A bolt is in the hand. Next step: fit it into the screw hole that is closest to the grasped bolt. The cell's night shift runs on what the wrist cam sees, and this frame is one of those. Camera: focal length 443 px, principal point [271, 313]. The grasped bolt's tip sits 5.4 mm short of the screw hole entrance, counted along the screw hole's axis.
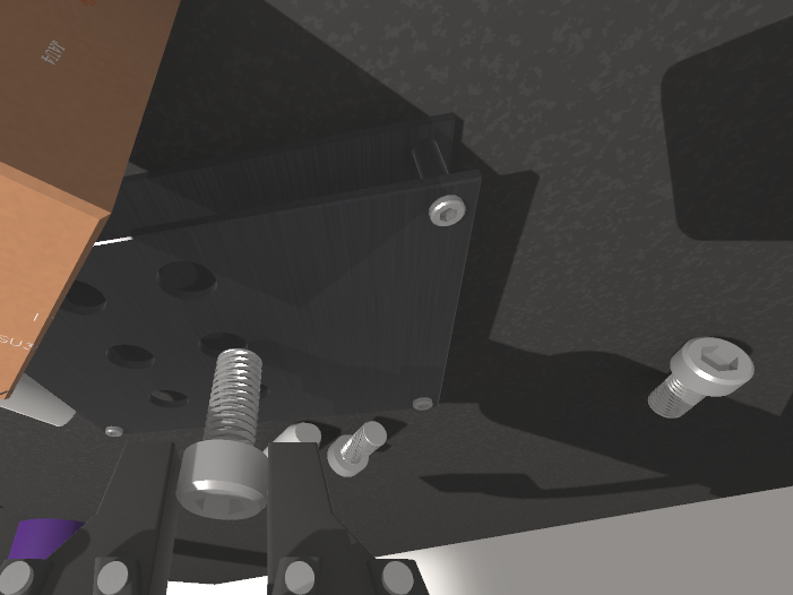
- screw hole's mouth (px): [223, 346]
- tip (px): [239, 361]
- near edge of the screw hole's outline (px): [223, 332]
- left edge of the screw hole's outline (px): [198, 344]
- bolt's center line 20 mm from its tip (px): [230, 431]
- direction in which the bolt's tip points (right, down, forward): [0.06, -0.72, 0.69]
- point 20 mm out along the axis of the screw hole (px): [217, 416]
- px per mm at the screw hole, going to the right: 3.8
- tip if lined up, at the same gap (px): [222, 363]
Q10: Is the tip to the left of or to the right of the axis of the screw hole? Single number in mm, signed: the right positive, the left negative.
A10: +5
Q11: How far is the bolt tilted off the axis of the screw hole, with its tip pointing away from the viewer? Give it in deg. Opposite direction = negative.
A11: +6
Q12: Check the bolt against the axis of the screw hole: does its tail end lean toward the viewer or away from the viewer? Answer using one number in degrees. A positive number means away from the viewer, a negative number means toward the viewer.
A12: -6
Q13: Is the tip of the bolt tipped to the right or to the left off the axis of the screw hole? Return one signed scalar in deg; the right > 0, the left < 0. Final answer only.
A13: +4
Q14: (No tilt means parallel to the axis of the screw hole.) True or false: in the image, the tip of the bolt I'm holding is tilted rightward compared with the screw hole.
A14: True
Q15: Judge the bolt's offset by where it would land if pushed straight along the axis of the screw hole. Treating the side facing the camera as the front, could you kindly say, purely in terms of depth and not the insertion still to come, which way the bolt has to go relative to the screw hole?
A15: Toward the back
